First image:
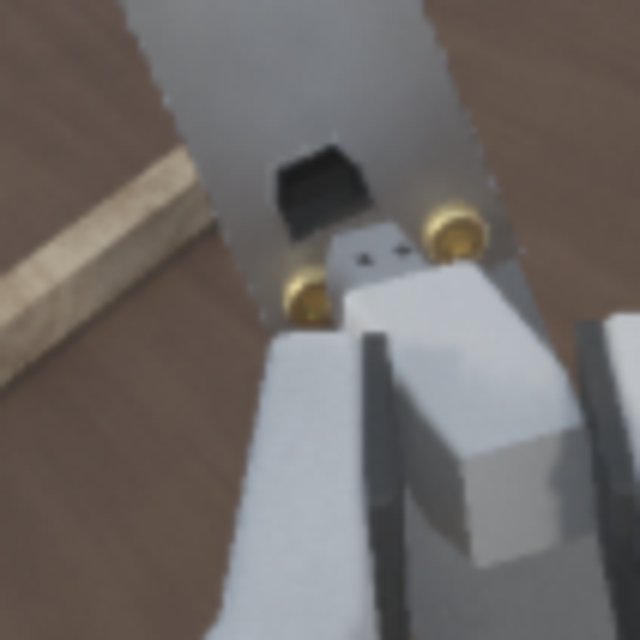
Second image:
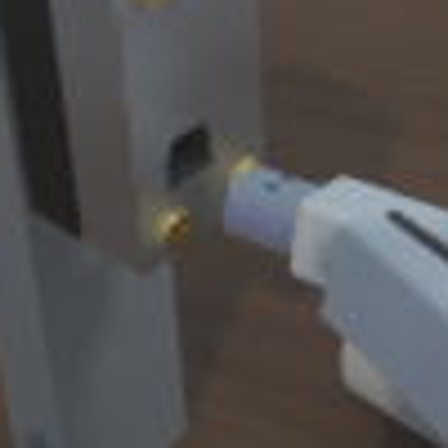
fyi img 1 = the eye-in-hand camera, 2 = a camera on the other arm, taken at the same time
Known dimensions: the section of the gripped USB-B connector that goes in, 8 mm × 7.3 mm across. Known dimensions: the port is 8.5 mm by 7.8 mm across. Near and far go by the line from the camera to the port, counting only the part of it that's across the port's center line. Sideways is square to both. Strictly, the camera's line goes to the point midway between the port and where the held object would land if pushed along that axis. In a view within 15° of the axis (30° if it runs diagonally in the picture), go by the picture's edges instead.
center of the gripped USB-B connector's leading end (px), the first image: x=366, y=265
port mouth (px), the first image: x=320, y=190
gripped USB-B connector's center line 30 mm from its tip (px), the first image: x=500, y=452
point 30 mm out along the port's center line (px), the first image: x=391, y=382
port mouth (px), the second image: x=189, y=154
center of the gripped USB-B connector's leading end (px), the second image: x=241, y=195
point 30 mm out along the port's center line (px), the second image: x=362, y=246
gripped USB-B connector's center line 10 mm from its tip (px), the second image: x=303, y=218
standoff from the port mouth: 8.4 mm
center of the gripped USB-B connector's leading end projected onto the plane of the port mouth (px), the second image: x=197, y=171
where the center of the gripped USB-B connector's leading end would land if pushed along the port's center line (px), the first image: x=348, y=217

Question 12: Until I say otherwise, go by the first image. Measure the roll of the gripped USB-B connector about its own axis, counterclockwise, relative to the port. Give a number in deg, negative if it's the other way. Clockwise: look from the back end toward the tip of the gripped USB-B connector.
-15

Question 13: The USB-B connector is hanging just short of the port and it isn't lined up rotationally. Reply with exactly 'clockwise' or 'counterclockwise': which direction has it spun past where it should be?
clockwise

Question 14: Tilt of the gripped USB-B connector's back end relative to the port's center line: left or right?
right

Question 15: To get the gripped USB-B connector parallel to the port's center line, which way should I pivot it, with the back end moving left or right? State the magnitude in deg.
left, 8°

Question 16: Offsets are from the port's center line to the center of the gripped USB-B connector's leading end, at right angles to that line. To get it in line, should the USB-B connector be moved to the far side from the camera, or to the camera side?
To the camera side, 3.7 mm.

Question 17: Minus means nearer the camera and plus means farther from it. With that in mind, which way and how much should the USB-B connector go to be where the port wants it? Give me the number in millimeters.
-3.7 mm
